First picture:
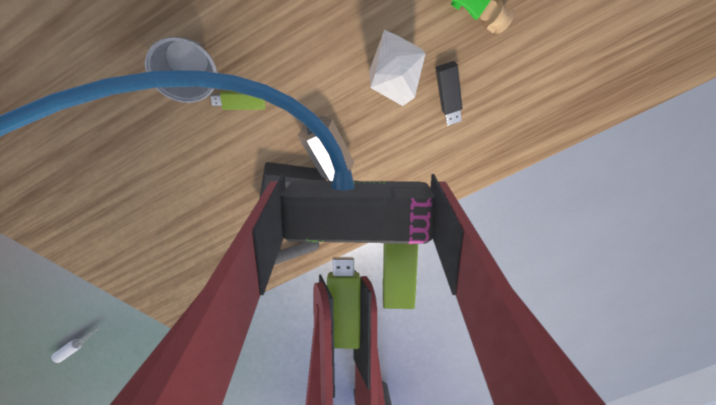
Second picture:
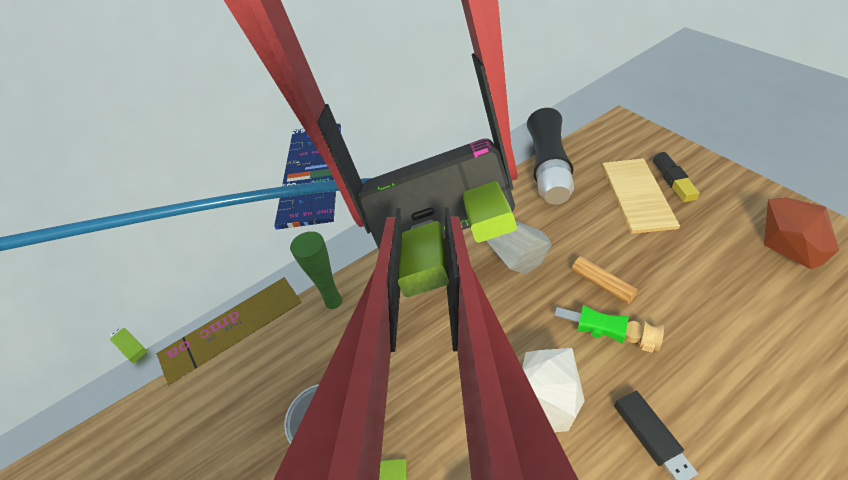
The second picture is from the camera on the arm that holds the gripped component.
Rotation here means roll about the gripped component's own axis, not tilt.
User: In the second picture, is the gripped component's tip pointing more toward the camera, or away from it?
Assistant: Away
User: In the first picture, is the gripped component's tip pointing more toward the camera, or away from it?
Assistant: Toward
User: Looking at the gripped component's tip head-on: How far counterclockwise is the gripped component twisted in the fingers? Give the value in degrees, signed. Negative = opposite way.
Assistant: -20
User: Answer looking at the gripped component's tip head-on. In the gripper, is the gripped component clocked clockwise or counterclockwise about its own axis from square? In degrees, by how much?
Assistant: Clockwise, 20°
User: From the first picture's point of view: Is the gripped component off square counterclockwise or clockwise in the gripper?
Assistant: Clockwise
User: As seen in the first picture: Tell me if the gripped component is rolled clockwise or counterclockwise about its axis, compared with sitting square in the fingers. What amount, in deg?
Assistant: Clockwise, 20°
